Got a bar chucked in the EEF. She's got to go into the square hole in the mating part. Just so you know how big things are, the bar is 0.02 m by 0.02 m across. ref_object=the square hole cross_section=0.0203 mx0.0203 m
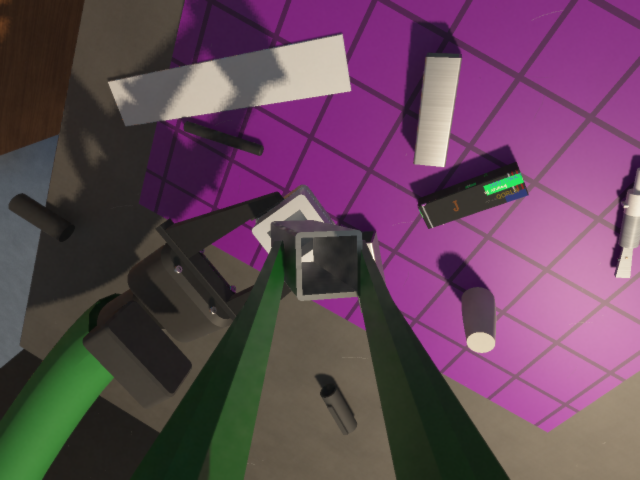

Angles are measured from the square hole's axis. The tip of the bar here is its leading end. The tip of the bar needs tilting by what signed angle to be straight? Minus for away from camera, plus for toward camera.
+12.8°
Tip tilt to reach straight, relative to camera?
12.8° toward the camera.
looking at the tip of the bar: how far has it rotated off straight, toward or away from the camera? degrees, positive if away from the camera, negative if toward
+12.8°
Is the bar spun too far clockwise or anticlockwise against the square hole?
clockwise
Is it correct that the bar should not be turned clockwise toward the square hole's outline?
Yes
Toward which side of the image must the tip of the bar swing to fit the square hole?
Right
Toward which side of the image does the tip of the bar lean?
Left
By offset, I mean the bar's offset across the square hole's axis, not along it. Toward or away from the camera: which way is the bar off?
Toward the camera
